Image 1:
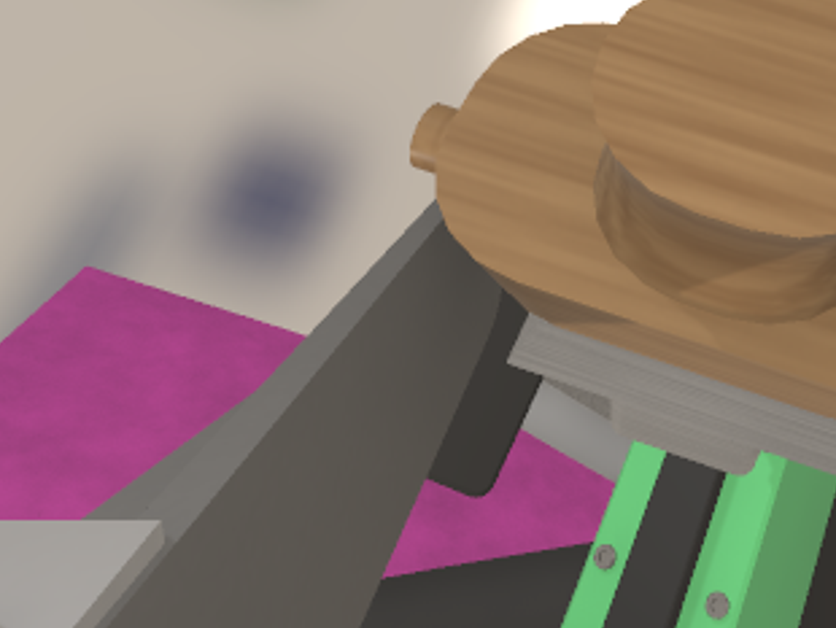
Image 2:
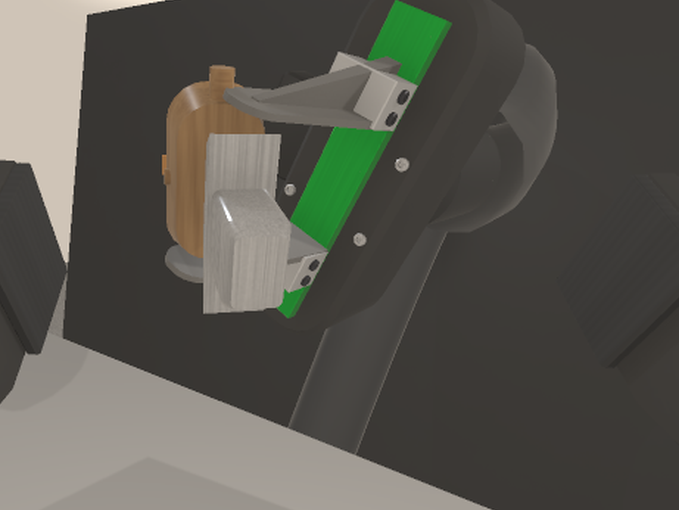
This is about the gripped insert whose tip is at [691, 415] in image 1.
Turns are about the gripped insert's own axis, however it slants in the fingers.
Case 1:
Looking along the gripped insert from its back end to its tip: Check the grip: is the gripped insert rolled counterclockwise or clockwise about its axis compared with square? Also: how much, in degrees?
16.2 degrees clockwise
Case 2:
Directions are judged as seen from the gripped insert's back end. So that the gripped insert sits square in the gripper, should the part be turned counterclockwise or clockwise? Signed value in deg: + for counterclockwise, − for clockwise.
16.2
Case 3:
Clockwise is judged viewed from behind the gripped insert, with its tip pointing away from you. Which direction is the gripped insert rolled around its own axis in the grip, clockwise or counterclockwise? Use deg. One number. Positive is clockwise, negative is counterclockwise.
16.2
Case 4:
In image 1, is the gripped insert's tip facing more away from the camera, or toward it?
away
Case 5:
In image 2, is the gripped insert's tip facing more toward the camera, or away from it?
toward
